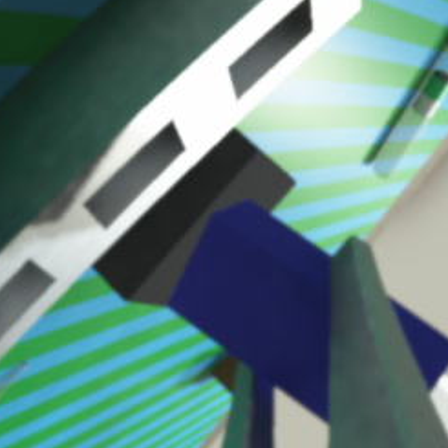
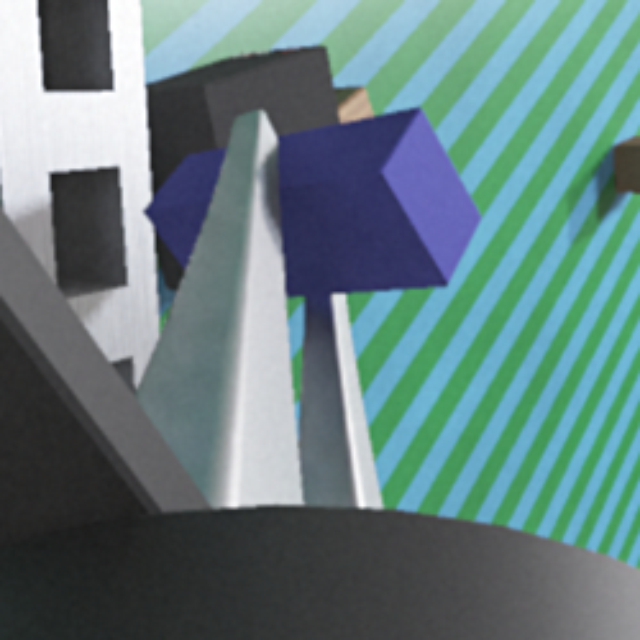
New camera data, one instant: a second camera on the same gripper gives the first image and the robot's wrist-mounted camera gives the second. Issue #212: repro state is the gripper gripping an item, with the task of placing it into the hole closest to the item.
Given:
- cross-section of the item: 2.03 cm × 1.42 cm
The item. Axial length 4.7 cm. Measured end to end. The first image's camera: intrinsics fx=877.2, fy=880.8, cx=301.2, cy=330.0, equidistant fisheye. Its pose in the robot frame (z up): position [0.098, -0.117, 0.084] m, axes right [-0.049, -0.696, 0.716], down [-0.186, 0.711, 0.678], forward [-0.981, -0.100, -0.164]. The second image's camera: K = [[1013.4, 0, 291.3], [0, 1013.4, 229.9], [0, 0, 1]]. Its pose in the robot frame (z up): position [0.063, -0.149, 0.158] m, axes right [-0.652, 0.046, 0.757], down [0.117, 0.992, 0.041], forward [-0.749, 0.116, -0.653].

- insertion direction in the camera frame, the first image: [-0.72, -0.68, 0.16]
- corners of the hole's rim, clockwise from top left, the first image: (81, 204), (173, 115), (188, 149), (105, 231)
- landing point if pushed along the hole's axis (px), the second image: (135, 226)
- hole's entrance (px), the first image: (137, 175)
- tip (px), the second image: (197, 229)
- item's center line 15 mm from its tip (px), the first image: (273, 298)
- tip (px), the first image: (206, 251)
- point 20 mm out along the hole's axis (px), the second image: (170, 236)

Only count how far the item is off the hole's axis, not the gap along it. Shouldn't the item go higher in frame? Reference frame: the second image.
No

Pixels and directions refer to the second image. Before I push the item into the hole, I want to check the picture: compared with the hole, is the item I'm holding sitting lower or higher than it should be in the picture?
higher
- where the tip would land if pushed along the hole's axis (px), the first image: (148, 195)

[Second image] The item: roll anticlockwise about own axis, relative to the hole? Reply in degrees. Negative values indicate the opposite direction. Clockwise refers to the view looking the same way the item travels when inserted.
35

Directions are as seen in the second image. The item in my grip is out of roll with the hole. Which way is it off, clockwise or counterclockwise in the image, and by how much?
Counterclockwise, by 35°.

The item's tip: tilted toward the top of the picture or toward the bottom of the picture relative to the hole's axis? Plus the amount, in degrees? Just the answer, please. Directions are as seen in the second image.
down, 8 deg
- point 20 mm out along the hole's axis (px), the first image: (216, 250)
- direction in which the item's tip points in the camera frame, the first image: [-0.80, -0.57, 0.15]
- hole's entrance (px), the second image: (89, 231)
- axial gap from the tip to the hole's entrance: 15.7 mm
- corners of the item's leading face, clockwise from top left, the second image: (186, 155), (249, 245), (209, 303), (140, 211)

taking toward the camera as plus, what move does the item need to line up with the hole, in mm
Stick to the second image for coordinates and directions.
+9.9 mm

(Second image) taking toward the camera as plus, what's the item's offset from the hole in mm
-9.9 mm
